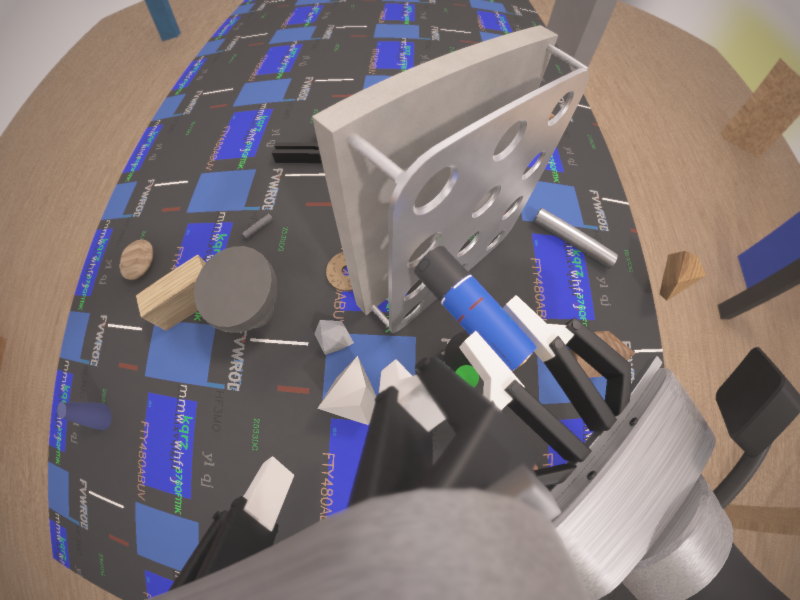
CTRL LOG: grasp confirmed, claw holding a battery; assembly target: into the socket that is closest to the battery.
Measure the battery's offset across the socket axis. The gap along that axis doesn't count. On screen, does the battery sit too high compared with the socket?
No
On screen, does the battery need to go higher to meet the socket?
Yes
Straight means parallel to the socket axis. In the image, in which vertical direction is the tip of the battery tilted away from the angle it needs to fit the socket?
Up
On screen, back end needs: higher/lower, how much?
Higher, 2°
